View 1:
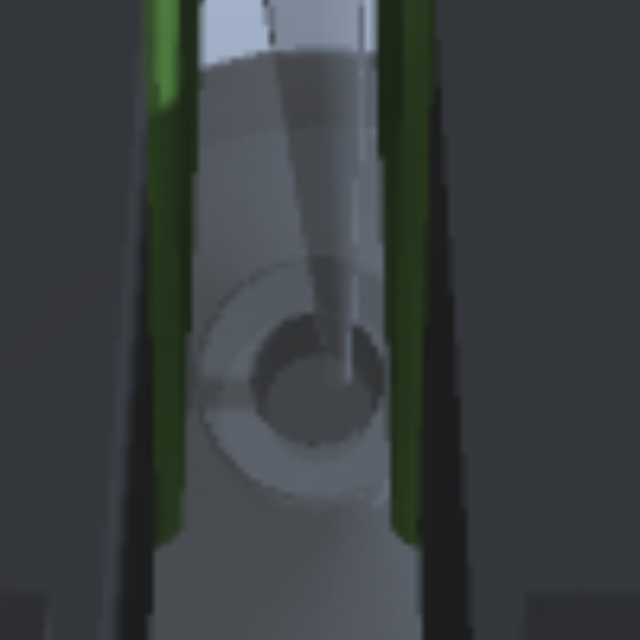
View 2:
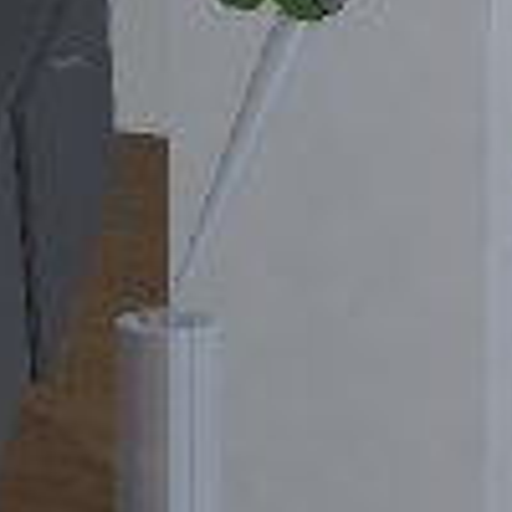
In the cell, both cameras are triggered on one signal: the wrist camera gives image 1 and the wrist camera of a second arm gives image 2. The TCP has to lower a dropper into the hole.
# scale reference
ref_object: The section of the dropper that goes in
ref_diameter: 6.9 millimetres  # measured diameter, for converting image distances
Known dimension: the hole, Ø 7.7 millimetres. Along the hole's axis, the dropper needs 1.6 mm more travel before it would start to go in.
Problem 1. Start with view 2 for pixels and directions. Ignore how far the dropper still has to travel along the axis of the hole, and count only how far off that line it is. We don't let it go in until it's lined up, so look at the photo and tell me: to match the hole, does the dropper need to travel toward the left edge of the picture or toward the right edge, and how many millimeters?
Toward the left edge, 1 mm
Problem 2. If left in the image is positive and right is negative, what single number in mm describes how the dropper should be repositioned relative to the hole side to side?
+1 mm
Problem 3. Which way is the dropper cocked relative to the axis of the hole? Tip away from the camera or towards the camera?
Towards
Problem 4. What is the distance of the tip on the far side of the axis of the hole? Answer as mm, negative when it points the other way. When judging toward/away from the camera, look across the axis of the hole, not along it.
-1
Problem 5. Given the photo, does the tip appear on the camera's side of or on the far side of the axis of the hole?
Camera's side
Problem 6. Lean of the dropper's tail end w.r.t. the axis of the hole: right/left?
Right
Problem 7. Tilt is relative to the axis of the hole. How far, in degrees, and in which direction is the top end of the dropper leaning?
24° to the right
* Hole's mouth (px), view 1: (317, 379)
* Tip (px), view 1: (339, 376)
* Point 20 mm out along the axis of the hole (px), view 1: (316, 363)
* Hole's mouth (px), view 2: (165, 320)
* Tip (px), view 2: (171, 310)
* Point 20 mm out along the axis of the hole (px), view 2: (165, 177)
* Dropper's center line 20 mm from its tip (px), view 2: (228, 178)
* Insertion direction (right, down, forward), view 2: [-0.01, 1.00, 0.09]
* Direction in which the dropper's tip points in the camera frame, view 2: [-0.36, 0.89, -0.28]
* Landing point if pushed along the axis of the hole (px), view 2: (171, 321)
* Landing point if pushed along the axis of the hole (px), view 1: (338, 378)
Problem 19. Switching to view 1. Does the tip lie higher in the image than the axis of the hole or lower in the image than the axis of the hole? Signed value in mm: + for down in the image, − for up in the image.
0
